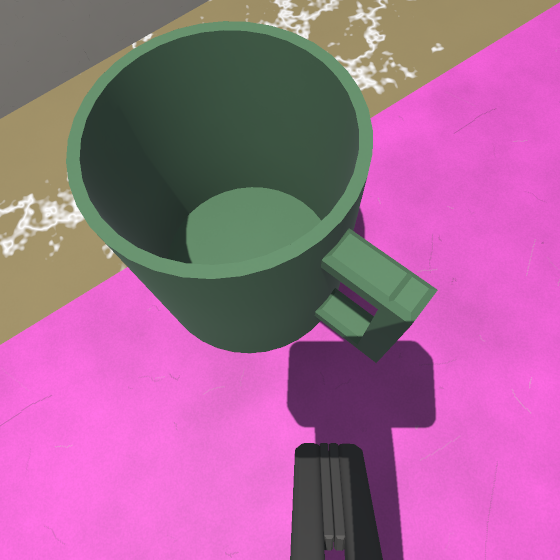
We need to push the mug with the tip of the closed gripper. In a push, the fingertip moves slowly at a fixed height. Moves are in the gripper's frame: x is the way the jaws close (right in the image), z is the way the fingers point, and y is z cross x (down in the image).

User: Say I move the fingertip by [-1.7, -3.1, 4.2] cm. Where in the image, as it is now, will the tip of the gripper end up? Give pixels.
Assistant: [266, 256]

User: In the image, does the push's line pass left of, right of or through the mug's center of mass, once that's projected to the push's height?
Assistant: Through it

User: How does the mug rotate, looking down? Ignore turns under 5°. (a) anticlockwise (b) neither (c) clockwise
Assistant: b

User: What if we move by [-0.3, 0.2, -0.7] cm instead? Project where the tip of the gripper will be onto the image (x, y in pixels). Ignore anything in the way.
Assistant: [315, 479]

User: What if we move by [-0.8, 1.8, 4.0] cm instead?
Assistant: [296, 383]

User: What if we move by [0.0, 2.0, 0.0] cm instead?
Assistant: [325, 493]
